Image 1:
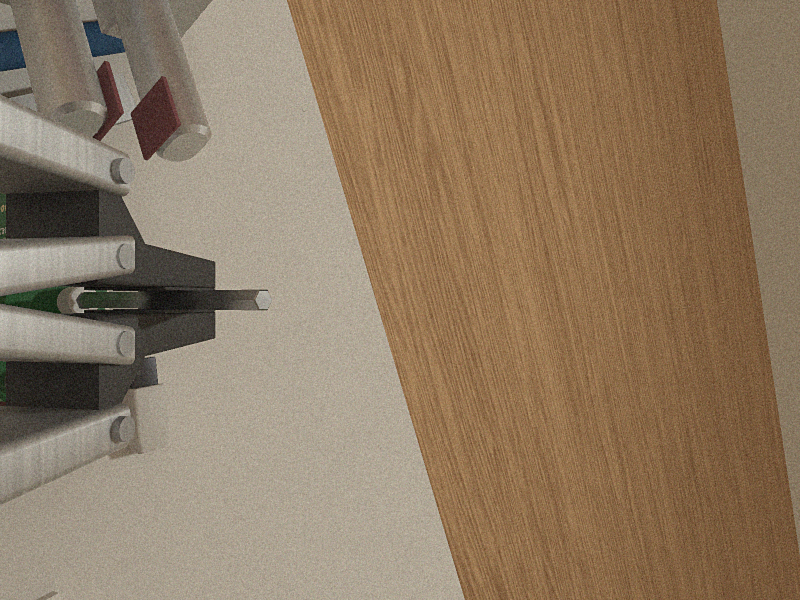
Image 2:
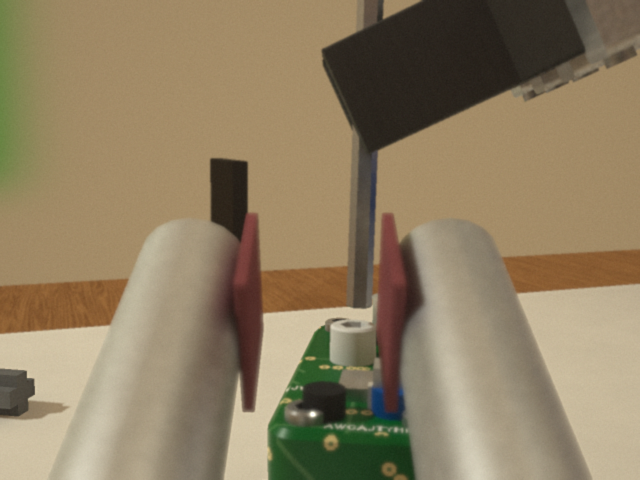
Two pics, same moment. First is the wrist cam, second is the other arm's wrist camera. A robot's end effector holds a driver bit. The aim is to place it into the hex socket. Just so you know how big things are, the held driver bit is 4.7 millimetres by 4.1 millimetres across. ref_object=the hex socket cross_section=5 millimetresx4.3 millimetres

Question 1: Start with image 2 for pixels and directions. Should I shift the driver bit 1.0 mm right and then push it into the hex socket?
Not yet. That move goes the wrong way. Tilt the driver bit's back end 3° towards the camera, pivoting on its leading end. Turn it 6° clockwise, as seen from its back end. Shift the driver bit 1.0 mm left. Then push it straight in.
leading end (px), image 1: (87, 299)
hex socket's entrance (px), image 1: (84, 301)
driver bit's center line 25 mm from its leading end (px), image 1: (137, 299)
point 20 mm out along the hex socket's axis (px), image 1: (125, 296)
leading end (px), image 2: (359, 306)
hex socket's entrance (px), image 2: (353, 324)
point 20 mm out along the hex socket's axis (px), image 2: (354, 216)
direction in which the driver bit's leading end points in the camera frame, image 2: [-0.03, 1.00, 0.08]
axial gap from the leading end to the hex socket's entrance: 3.3 mm
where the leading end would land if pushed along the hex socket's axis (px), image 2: (358, 324)
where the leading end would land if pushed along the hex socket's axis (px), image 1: (81, 300)
